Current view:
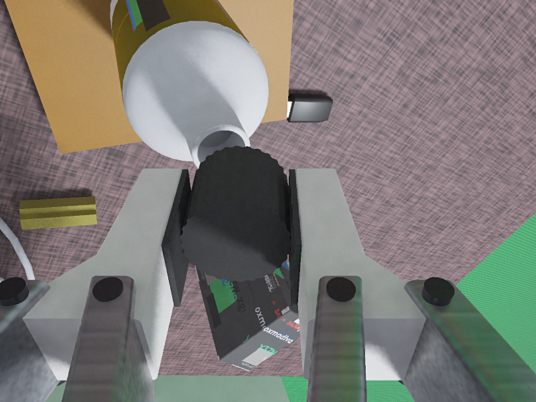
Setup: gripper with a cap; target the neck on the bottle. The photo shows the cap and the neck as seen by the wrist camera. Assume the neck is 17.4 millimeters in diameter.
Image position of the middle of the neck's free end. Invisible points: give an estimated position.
(221, 151)

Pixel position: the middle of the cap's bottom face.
(241, 186)

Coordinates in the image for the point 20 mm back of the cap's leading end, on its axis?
(236, 242)

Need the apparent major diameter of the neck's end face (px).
60 px

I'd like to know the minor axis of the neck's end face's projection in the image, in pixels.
48 px

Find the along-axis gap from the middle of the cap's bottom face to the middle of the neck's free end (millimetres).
21.8 mm

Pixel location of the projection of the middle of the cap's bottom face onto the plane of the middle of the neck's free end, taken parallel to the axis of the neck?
(220, 139)

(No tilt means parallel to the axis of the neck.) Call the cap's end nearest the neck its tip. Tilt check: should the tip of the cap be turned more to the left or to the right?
left

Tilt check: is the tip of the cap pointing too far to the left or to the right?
right

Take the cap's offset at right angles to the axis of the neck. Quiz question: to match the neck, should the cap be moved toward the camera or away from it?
Away from it

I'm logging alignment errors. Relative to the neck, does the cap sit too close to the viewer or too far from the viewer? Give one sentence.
It sits too close to the viewer.

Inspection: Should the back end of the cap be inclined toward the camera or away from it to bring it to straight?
The back end should be inclined 9.0° away from the camera.

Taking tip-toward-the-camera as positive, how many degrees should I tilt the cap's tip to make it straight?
9.0 degrees
